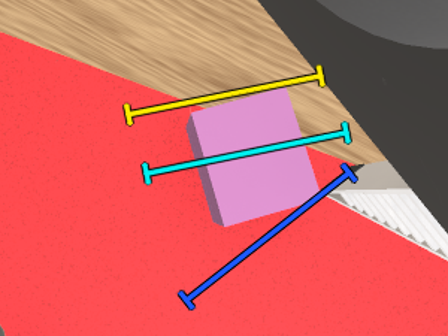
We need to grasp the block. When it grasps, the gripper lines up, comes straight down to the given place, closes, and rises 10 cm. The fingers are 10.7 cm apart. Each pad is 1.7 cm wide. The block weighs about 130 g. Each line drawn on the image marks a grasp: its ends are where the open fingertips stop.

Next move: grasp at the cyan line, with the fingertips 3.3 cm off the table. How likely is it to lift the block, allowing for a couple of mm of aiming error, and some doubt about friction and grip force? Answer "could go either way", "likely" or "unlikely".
likely
